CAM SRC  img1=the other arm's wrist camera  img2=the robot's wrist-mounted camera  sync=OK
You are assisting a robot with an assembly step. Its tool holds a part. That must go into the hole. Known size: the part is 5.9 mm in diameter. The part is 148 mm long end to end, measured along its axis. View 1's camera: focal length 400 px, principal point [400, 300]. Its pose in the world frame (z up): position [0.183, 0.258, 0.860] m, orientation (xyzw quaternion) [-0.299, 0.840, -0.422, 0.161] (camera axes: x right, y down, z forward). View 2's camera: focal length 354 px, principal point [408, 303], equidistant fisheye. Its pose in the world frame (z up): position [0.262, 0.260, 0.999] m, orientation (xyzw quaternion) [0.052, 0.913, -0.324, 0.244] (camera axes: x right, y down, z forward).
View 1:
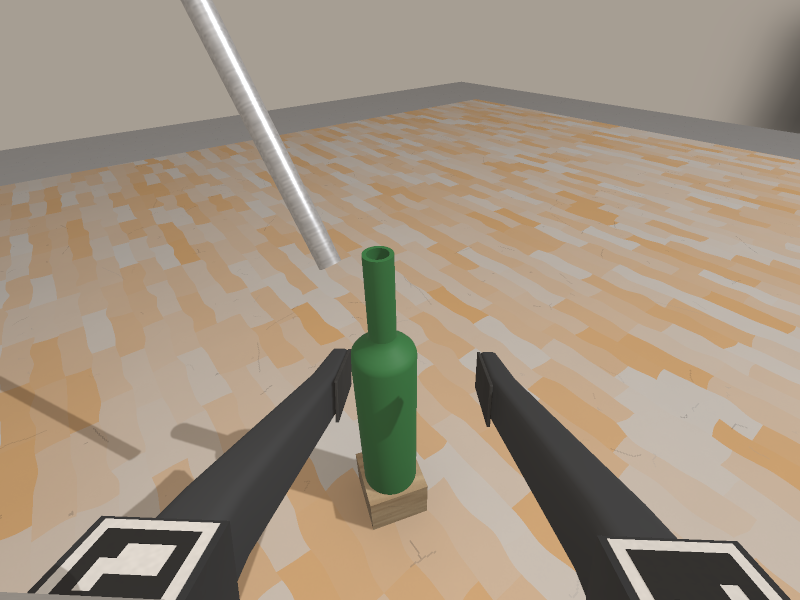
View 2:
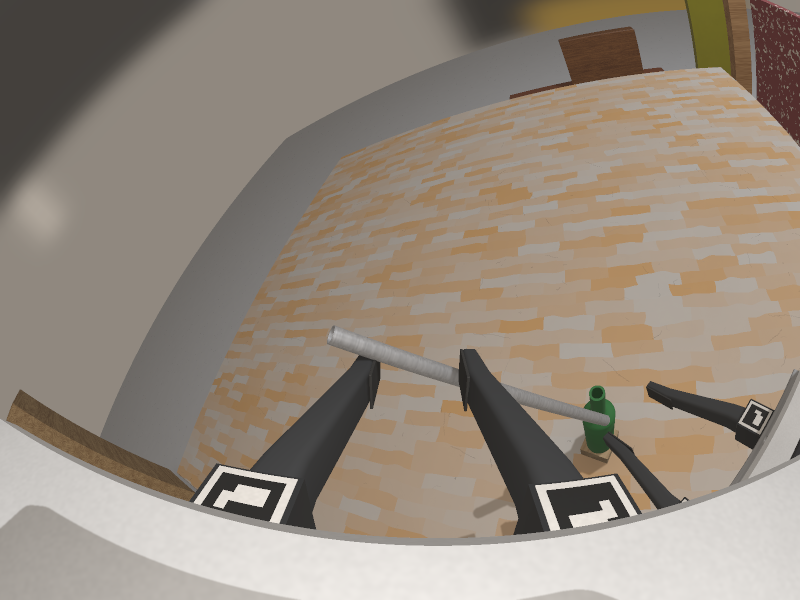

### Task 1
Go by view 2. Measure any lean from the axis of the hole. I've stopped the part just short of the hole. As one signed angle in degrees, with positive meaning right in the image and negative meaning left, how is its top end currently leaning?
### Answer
-29°
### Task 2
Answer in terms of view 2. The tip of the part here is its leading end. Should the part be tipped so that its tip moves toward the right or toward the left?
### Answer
Its tip should move toward the left.
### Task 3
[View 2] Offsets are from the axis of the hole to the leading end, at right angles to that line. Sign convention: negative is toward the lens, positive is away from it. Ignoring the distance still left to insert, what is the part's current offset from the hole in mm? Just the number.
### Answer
-18.5
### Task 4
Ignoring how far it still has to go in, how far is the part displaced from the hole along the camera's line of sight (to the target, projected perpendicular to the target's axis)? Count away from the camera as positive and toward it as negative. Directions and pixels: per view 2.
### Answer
-18.5 mm
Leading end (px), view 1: [330, 264]
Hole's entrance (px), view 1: [377, 253]
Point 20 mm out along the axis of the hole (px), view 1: [373, 186]
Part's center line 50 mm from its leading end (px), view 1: [226, 58]
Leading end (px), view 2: [605, 420]
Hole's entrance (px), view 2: [597, 393]
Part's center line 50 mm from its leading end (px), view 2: [549, 405]
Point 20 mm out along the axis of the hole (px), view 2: [595, 379]
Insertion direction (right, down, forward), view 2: [0.48, 0.57, 0.67]
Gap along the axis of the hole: 5.8 mm
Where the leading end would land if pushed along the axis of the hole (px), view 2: [605, 423]
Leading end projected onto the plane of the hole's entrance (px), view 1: [333, 284]
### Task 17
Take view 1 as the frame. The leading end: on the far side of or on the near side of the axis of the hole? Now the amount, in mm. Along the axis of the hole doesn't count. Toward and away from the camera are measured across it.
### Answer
Near side, 13.8 mm
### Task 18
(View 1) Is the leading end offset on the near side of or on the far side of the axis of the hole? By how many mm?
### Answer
Near side, 13.8 mm
